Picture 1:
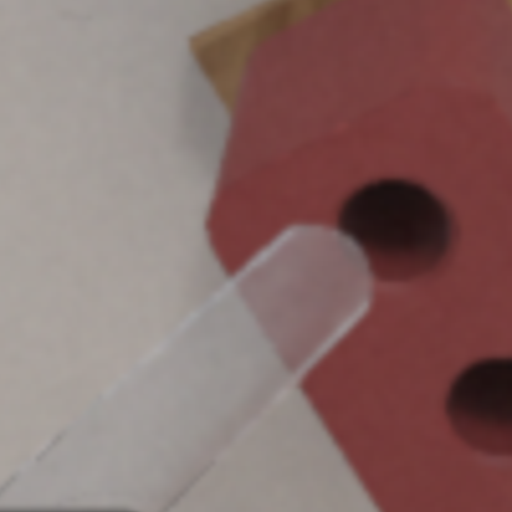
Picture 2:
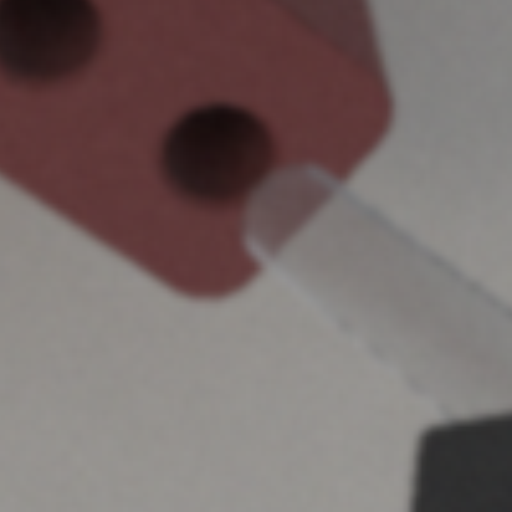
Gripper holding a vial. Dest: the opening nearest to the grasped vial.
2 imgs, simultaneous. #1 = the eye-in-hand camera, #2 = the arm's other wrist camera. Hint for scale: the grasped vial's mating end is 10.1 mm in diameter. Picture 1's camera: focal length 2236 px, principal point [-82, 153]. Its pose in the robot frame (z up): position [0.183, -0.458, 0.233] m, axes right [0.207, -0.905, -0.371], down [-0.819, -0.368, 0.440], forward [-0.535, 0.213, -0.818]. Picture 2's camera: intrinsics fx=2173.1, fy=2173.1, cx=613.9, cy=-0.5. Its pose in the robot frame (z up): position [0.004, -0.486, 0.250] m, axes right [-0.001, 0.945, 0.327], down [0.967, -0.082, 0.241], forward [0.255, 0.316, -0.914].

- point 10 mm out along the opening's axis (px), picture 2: [222, 204]
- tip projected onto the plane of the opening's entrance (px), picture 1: [330, 216]
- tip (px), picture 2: [290, 214]
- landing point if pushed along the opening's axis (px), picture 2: [281, 150]
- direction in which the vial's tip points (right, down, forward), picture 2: [-0.51, -0.23, 0.83]
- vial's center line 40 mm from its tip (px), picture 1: [109, 477]
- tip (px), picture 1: [323, 272]
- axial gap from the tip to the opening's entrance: 13.2 mm
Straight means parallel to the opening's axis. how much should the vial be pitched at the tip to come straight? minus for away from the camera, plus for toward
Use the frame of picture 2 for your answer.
+7°
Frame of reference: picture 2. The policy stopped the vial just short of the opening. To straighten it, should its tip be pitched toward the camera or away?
Its tip should be pitched toward the camera.
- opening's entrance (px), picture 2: [219, 155]
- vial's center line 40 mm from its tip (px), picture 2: [491, 373]
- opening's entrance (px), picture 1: [393, 234]
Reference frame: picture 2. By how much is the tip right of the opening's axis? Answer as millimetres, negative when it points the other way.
6.1
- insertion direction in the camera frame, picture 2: [-0.20, -0.39, 0.90]
